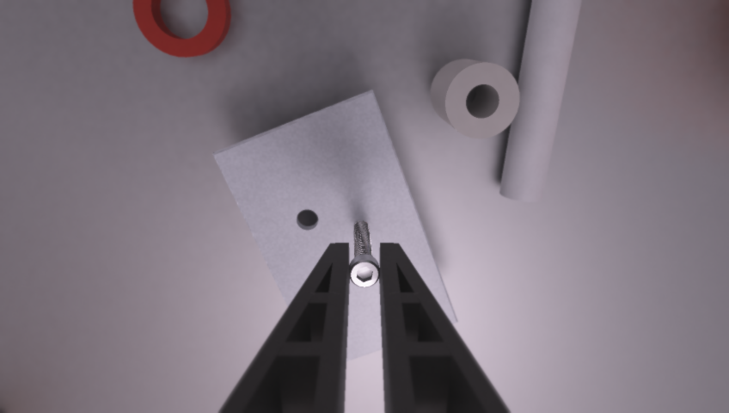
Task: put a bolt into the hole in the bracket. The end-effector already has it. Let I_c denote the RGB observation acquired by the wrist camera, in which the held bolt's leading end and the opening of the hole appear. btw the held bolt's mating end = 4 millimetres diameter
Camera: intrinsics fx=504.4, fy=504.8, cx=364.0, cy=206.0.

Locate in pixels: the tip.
(361, 227)

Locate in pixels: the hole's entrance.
(307, 219)

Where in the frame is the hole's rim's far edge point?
(307, 230)

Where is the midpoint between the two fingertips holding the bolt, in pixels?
(364, 262)

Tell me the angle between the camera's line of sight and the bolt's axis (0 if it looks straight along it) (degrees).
21

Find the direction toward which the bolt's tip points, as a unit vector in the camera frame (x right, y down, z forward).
[-0.03, -0.32, 0.95]

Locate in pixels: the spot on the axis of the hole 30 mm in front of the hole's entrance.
(297, 272)

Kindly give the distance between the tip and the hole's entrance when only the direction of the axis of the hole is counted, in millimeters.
1.5

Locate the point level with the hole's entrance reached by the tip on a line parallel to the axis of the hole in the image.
(361, 225)

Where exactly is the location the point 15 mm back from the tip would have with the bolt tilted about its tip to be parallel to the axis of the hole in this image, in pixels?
(364, 251)

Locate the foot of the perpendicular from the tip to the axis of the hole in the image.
(307, 221)

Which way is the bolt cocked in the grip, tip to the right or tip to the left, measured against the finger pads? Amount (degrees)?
2° left

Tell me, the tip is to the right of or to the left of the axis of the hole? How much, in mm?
13.5 mm right

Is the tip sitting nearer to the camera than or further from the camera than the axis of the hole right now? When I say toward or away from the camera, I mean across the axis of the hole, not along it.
further

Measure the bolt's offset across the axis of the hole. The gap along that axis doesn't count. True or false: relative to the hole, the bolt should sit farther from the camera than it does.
False
